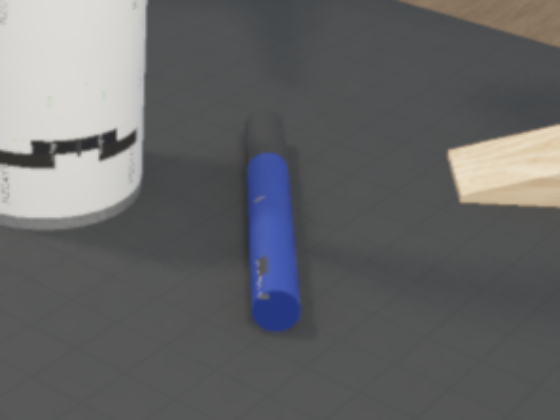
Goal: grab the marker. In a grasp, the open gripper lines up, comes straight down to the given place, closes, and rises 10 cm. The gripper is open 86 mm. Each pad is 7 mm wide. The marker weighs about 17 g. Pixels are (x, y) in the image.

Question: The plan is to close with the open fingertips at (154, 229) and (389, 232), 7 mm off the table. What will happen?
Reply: It's held firmly, and lifts cleanly.
